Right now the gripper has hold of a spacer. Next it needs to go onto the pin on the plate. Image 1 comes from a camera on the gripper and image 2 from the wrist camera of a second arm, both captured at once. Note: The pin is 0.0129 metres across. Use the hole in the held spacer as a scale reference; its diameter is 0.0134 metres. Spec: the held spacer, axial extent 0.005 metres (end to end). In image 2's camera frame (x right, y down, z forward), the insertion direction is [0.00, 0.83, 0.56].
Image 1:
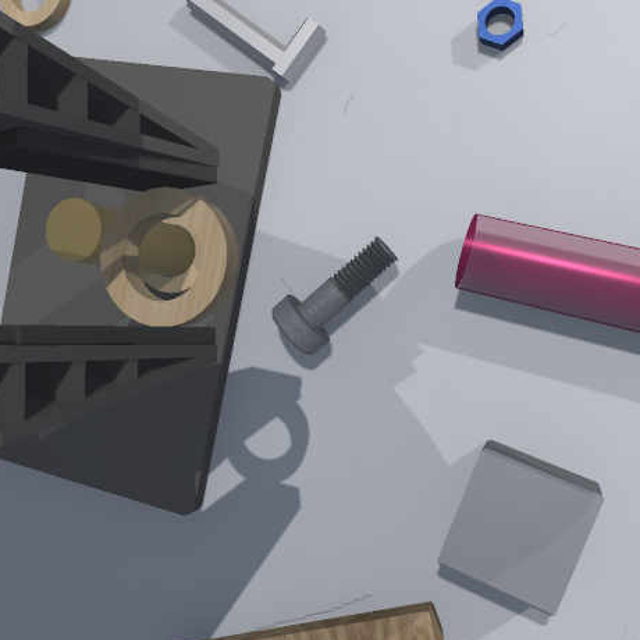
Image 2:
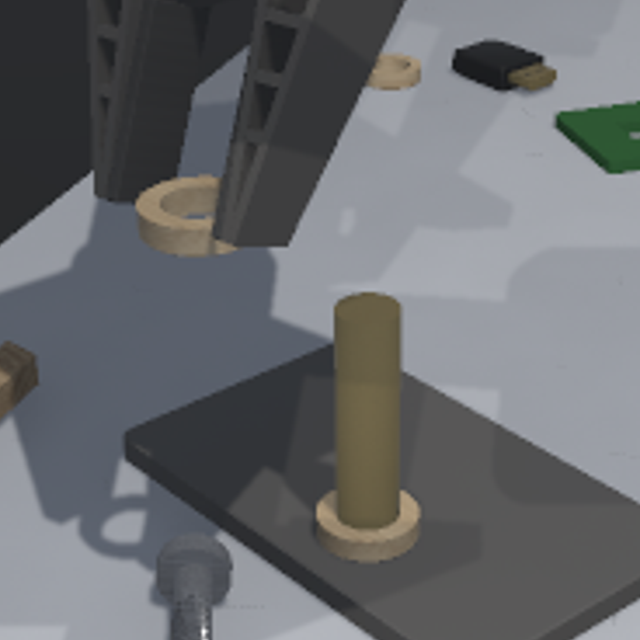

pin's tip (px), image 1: x=73, y=229
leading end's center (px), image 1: x=175, y=259
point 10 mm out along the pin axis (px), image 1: x=45, y=224
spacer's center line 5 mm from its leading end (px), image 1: x=162, y=257
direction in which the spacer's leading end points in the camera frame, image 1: [0.36, -0.01, 0.93]
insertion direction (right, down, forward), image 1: [0.36, 0.00, 0.93]
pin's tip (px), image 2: x=368, y=308
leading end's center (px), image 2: x=201, y=229
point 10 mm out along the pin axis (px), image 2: x=368, y=260
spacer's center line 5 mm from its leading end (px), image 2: x=199, y=202
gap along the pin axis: 26.9 mm
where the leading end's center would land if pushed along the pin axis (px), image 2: x=209, y=367
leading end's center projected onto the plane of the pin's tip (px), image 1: x=235, y=271
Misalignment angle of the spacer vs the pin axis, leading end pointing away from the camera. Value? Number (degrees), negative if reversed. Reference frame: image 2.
-0.2
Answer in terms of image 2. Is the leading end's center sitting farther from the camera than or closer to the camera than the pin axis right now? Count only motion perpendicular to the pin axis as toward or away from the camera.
closer
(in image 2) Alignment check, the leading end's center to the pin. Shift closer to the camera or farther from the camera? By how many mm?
21.0 mm farther
